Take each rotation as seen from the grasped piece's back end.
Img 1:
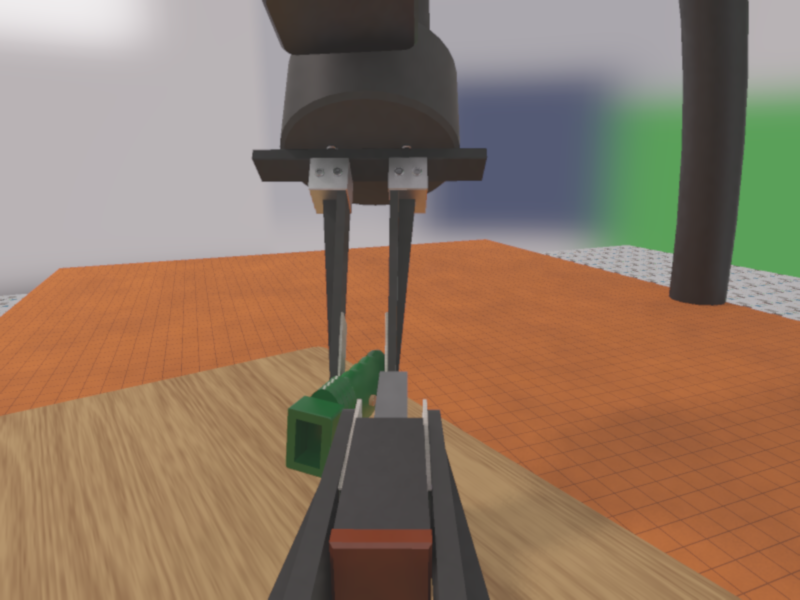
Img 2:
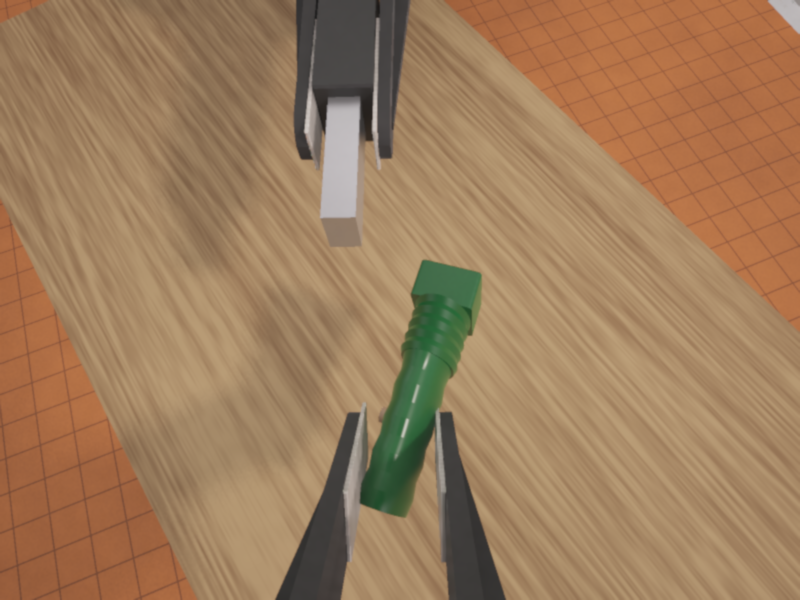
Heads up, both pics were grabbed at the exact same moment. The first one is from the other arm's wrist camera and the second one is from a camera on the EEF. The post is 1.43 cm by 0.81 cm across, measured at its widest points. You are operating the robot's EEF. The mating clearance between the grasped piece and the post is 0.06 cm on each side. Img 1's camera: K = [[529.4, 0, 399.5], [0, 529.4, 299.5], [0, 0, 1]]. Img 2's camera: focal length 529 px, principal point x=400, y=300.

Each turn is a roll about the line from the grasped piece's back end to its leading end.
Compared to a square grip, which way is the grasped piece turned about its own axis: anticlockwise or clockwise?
Anticlockwise
